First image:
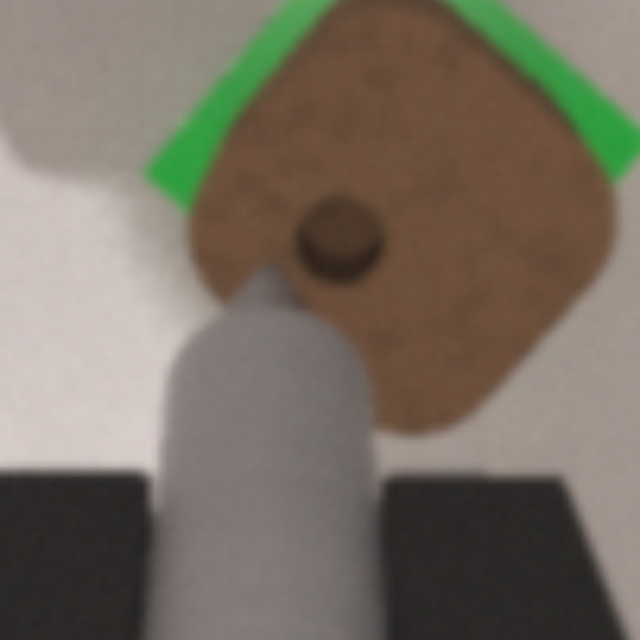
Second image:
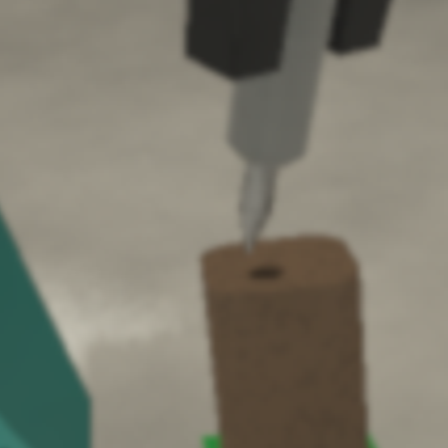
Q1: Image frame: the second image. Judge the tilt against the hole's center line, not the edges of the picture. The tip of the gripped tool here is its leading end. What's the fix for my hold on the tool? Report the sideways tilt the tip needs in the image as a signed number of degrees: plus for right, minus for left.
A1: 13.0°
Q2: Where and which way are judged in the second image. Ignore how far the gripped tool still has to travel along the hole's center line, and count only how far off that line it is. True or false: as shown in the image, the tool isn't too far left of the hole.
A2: False
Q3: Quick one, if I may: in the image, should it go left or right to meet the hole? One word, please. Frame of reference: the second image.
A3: right
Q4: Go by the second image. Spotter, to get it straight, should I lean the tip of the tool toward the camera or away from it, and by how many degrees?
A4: Toward the camera, 9.7°
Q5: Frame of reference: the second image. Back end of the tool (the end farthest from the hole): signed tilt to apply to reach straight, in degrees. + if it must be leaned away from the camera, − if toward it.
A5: 9.7°
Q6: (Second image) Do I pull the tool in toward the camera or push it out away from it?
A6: Push it out away from the camera, 3.7 mm.
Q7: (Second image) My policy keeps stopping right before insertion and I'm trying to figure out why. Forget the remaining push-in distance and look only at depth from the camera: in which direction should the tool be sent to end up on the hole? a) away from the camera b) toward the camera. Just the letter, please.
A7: a
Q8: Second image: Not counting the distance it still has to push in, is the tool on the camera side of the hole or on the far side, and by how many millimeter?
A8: On the camera side, 3.7 mm.
